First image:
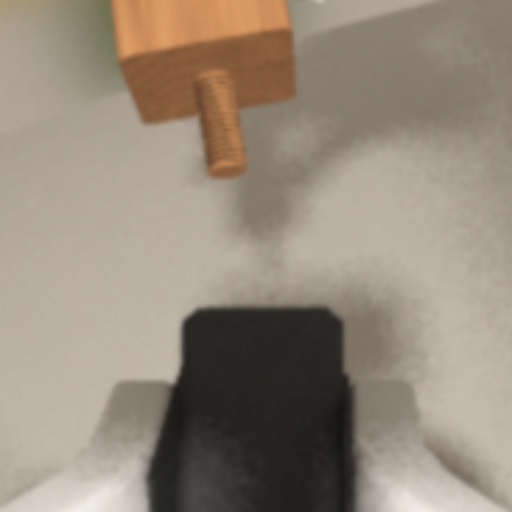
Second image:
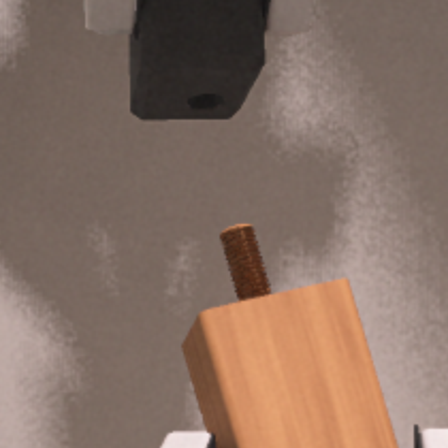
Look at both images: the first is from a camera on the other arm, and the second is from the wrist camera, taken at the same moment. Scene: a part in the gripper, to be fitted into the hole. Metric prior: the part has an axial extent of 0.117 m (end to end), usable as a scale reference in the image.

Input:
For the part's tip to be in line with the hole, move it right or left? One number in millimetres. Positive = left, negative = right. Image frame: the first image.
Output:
-4
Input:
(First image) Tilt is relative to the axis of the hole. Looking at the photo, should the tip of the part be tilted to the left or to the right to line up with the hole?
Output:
To the left.
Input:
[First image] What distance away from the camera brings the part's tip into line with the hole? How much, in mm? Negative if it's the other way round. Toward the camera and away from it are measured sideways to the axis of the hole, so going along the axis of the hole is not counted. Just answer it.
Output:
1
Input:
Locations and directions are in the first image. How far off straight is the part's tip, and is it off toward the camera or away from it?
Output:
4°, away from the camera
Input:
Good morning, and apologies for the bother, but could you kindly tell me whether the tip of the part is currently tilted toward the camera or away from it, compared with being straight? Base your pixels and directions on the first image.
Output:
Away
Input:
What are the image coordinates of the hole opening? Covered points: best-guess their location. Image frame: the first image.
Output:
[250, 336]
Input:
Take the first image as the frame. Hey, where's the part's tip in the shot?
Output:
[227, 172]
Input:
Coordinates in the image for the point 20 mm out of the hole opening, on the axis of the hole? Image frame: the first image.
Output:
[253, 200]
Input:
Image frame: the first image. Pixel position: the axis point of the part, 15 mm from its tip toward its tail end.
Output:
[212, 78]
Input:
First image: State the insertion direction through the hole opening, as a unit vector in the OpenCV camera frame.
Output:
[0.00, 0.98, -0.18]
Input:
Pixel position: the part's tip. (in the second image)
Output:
[235, 230]
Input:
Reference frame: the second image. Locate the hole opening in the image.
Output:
[205, 102]
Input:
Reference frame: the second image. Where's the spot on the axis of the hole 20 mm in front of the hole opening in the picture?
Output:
[212, 210]
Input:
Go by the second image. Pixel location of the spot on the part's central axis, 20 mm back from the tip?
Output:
[268, 343]
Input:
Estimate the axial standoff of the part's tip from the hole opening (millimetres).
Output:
24
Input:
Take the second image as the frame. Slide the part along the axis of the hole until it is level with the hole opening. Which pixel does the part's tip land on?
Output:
[227, 99]
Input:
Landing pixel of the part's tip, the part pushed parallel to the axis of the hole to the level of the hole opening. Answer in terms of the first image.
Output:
[223, 334]
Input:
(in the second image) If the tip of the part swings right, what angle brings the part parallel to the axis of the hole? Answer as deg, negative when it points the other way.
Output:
11
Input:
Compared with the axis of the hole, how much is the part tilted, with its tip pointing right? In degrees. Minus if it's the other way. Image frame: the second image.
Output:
-11
